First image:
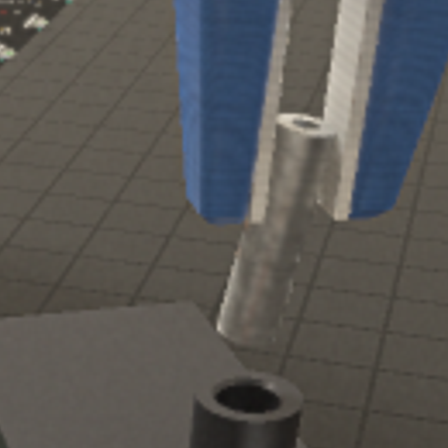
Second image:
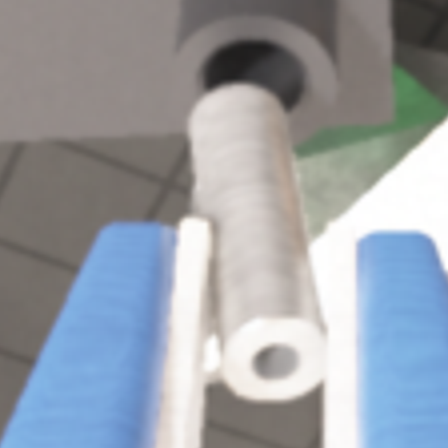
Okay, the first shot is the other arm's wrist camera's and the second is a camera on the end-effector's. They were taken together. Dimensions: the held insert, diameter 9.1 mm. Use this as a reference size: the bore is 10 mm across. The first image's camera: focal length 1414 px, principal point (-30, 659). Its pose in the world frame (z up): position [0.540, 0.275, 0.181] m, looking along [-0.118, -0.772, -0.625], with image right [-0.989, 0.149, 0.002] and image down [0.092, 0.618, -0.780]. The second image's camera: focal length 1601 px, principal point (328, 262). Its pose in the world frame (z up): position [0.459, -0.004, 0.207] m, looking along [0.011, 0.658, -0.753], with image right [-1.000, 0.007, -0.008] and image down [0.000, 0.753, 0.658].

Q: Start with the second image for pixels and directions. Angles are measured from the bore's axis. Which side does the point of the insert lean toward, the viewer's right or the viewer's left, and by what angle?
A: The viewer's left, 8°
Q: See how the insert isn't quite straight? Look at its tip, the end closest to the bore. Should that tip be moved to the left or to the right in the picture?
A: Right
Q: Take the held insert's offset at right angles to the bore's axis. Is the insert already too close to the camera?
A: Yes
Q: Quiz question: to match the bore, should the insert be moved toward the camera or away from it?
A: Away from it
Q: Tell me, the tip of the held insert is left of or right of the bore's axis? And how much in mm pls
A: left, 1.2 mm
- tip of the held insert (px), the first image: (246, 333)
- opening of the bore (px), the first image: (248, 395)
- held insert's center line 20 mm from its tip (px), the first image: (283, 204)
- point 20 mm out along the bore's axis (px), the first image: (266, 271)
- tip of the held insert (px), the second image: (238, 125)
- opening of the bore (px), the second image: (253, 86)
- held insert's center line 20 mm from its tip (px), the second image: (260, 267)
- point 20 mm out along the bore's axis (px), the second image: (244, 217)
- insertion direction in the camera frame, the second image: [0.01, -0.66, 0.75]
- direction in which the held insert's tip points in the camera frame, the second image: [-0.14, -0.66, 0.74]
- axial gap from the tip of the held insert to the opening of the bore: 9.4 mm
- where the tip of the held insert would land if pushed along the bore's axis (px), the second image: (242, 67)
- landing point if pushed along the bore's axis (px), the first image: (238, 388)
